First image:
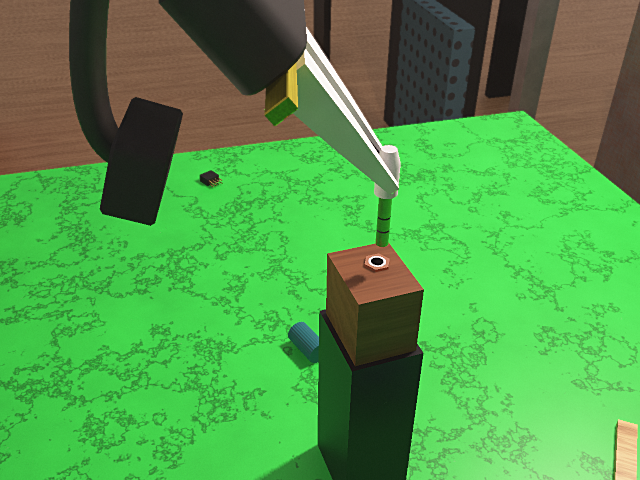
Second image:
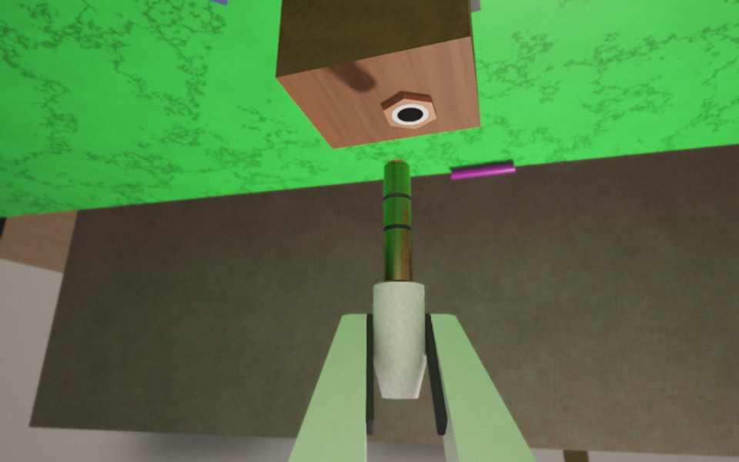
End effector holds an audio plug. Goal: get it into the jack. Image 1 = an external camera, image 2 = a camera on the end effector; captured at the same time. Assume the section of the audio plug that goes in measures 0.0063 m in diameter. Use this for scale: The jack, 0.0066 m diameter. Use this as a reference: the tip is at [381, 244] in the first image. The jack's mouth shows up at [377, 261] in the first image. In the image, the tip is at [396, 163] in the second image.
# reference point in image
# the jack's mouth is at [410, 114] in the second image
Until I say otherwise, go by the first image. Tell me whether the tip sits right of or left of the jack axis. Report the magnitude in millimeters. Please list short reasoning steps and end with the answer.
Tip at [381, 244], jack at [377, 261]
Gap along the axis ≈ 12.9 mm
Pushed straight in, it lands at [380, 265]
Its miss has a component of 3.2 px right
Scale that way ≈ 1.99 px/mm
Offset = 3.2 / 1.99 = 1.6 mm
Answer: 1.6 mm right

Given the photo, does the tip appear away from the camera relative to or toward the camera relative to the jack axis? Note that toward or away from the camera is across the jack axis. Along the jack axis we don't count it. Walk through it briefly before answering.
The first image: tip at [381, 244], jack at [377, 261]
The second image: tip at [396, 163], jack at [410, 114]
Let g be the gap along the axis, d the offset away from the first image's camera, and s the offset to the right in the first image
s ≈ 1.6 mm
In the first image it looks 8.3 mm out along the axis: 0.8 g + 0.6 d = 8.3
In the second image it looks -3.6 mm across the axis (right is positive): 0.96 d - 0.26 s = -3.6
Solving: g = 12.9 mm, d = -3.3 mm
Answer: toward

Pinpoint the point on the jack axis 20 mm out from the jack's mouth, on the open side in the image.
[379, 228]

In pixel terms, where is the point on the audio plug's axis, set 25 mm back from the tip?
[385, 201]

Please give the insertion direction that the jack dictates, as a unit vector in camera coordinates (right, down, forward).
[-0.01, 0.81, 0.58]

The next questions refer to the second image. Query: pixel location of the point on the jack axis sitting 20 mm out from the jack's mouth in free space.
[412, 188]

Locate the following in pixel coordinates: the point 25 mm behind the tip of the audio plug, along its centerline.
[398, 264]

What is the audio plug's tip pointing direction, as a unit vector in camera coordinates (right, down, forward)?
[0.01, -0.95, 0.31]

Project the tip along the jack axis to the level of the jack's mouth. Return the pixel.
[395, 117]
